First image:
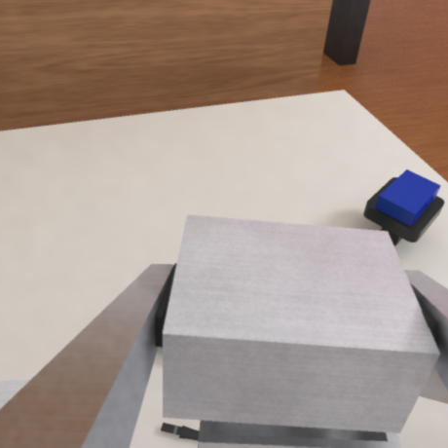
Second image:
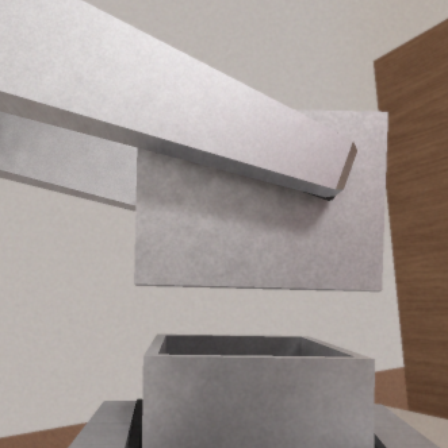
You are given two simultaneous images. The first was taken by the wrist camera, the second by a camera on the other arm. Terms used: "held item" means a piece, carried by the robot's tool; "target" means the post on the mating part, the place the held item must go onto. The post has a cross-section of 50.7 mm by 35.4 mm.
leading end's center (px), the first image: [277, 353]
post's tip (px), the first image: [294, 381]
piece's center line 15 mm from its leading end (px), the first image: [286, 314]
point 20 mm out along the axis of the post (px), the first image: [303, 334]
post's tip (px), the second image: [242, 343]
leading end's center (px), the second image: [241, 284]
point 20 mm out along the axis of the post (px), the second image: [243, 241]
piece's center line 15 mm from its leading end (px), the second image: [243, 210]
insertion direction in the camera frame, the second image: [-0.01, 1.00, -0.02]
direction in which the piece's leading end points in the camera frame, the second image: [-0.03, 1.00, 0.03]
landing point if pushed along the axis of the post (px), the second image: [241, 341]
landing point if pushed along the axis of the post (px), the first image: [273, 379]

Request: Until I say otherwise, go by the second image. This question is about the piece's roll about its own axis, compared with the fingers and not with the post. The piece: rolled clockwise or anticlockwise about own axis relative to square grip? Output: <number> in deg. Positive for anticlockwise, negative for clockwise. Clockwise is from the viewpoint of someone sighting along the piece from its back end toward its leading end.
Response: 0

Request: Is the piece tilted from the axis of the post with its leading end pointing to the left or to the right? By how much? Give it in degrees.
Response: 1° left

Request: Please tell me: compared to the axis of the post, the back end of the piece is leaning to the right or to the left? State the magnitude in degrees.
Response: 1° right

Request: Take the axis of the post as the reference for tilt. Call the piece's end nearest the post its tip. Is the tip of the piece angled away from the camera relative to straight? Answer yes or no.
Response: yes

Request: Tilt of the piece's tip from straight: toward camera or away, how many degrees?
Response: Away, 2°

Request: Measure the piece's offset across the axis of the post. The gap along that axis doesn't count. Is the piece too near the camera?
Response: No

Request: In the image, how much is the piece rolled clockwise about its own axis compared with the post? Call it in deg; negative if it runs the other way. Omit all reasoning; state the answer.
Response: 0

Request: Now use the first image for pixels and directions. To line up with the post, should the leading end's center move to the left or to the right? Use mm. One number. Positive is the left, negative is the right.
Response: -6

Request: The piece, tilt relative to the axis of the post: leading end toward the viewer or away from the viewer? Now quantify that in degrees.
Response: 1° toward
